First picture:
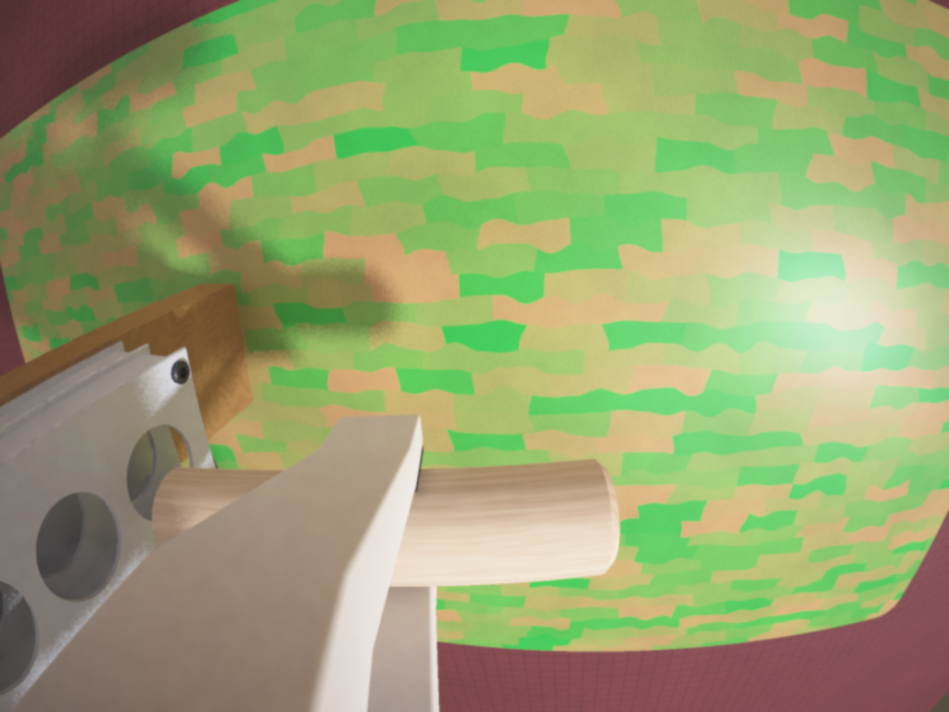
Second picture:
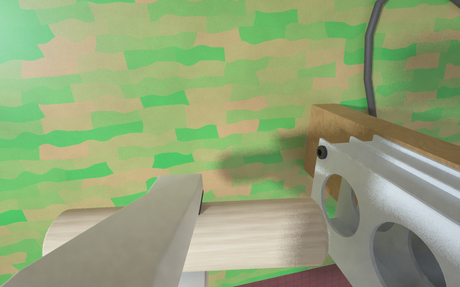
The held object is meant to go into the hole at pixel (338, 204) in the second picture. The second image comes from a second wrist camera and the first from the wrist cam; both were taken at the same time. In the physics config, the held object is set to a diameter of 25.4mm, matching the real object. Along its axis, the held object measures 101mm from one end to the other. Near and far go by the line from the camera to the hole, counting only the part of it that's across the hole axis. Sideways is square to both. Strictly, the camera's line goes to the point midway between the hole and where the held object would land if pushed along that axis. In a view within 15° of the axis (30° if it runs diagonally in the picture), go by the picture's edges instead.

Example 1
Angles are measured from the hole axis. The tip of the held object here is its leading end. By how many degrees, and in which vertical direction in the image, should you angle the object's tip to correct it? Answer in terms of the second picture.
4° up
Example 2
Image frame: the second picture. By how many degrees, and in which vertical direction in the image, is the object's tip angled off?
4° down
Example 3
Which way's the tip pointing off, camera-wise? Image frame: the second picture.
Toward the camera.
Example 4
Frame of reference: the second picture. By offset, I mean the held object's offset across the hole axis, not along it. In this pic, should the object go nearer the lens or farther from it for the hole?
Farther
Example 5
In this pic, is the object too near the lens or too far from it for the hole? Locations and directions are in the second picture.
Too near
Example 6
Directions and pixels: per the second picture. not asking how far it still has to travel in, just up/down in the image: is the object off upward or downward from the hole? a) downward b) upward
a
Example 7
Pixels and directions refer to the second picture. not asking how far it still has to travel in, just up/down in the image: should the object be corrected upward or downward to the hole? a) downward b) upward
b
